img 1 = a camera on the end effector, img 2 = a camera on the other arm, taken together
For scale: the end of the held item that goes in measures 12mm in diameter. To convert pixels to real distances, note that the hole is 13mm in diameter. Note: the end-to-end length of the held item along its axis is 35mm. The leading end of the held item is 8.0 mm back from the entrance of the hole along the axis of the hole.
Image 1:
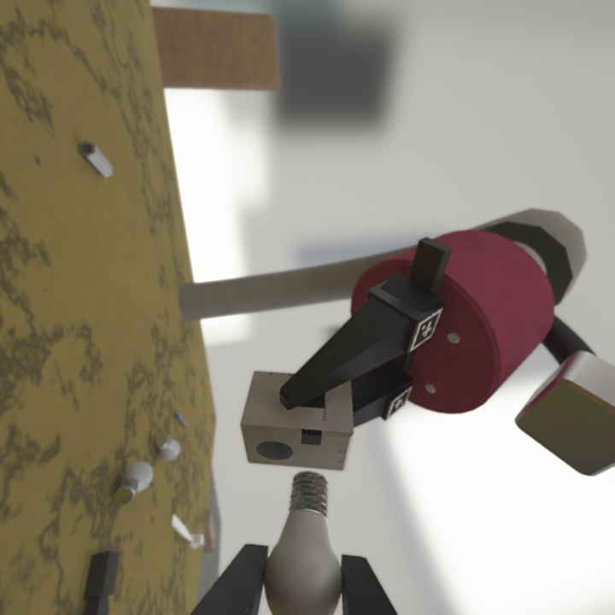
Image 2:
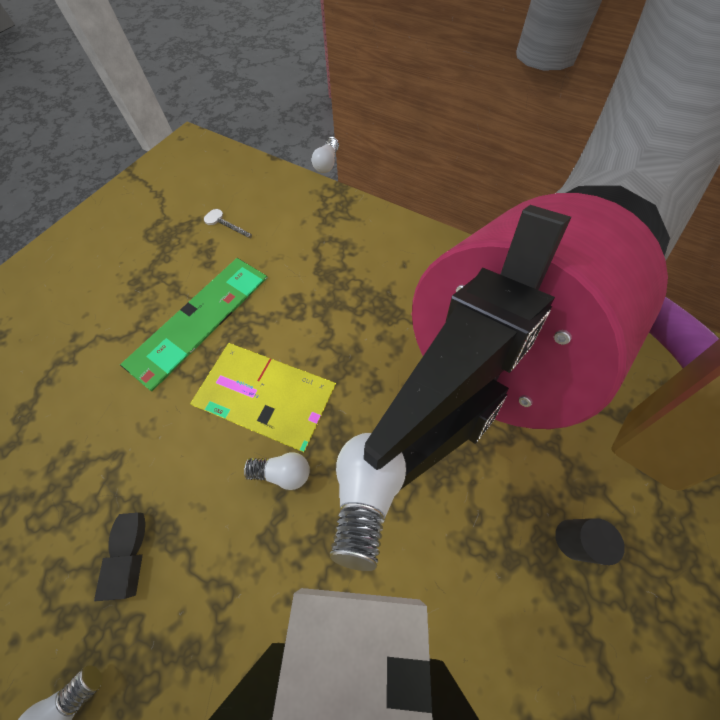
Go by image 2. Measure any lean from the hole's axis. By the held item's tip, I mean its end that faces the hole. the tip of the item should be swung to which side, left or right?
right
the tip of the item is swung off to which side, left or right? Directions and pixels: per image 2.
left
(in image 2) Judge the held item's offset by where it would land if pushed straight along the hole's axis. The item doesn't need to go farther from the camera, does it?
Yes, it does.
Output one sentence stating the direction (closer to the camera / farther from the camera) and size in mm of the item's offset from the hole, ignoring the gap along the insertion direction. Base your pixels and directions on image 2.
The item is 12.9 mm closer to the camera.
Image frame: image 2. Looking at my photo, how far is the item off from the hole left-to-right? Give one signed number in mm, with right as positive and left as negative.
-1.5 mm
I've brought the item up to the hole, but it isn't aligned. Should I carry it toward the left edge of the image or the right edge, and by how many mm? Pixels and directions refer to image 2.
The right edge, 1.5 mm
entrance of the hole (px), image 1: (274, 450)
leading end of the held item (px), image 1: (310, 480)
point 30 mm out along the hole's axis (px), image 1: (257, 562)
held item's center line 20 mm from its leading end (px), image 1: (304, 555)
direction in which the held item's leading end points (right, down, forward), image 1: [0.10, -0.51, 0.85]
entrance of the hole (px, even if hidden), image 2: (355, 613)
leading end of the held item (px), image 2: (352, 562)
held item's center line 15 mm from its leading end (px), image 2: (364, 501)
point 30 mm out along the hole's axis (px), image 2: (363, 493)
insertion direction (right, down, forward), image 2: [-0.08, 0.73, -0.68]
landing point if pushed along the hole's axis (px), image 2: (349, 603)
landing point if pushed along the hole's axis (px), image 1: (311, 455)
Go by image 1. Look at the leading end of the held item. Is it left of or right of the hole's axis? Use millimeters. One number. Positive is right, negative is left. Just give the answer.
13.0
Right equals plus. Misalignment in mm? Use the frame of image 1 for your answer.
13.0 mm
